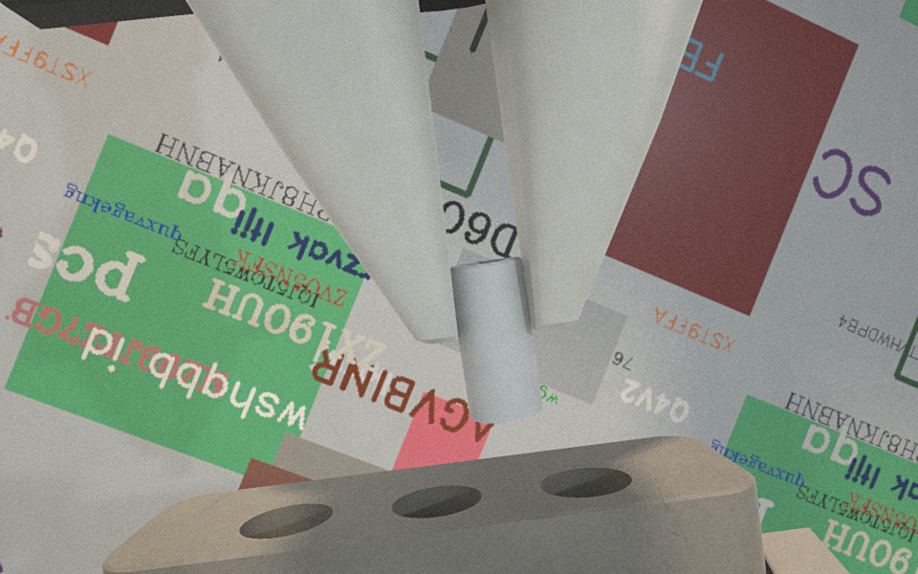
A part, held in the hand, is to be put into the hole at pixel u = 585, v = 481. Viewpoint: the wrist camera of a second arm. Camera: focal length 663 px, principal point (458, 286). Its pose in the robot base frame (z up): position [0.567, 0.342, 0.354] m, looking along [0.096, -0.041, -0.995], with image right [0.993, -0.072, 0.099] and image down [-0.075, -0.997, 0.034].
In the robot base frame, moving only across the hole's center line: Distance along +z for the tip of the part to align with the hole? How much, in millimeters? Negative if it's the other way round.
-0.6

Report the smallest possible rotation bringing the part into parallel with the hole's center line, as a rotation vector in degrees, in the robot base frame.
[-3, 0, -2]

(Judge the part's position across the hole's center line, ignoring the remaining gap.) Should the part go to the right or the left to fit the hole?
It should go to the right.

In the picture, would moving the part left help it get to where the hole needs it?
No

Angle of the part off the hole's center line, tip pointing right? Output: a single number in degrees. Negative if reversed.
1

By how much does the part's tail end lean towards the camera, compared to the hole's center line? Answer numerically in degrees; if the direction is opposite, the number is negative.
4

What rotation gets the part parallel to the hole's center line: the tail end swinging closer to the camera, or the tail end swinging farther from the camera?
farther

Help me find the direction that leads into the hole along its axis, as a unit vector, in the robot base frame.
[0.05, -1.00, 0.03]

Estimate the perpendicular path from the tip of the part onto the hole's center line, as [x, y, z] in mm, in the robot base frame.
[10.0, 0.5, -0.6]

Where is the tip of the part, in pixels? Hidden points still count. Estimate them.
(506, 411)

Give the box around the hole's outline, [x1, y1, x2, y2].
[540, 467, 631, 497]

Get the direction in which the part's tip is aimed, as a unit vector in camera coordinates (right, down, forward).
[0.15, 0.99, 0.08]

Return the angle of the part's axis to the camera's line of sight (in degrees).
74 degrees

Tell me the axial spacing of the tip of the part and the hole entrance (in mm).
11.5 mm

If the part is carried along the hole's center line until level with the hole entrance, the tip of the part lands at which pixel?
(516, 493)

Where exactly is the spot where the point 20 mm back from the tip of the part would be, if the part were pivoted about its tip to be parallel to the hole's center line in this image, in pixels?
(488, 267)

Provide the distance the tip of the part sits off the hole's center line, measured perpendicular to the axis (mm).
10.0 mm
